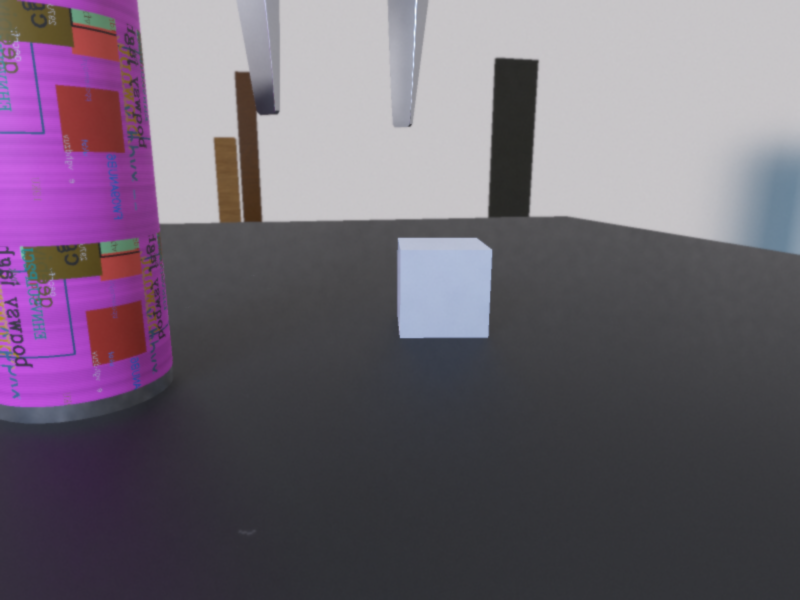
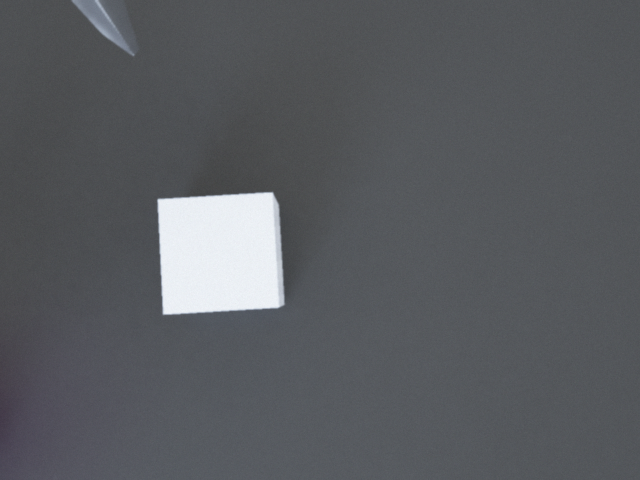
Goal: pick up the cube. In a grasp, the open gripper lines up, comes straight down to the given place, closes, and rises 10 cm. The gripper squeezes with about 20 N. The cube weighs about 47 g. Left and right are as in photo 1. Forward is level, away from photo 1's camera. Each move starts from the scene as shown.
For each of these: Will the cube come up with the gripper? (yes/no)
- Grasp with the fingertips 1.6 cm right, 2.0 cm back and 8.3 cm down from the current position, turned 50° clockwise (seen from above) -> no
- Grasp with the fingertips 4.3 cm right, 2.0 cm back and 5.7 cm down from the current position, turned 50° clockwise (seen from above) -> yes
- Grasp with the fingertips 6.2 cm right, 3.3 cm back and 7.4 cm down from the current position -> no
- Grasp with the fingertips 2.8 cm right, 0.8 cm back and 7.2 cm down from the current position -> no
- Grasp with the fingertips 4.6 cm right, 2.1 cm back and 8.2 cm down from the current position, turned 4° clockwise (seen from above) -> yes
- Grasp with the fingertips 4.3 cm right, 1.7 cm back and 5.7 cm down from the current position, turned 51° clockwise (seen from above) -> yes
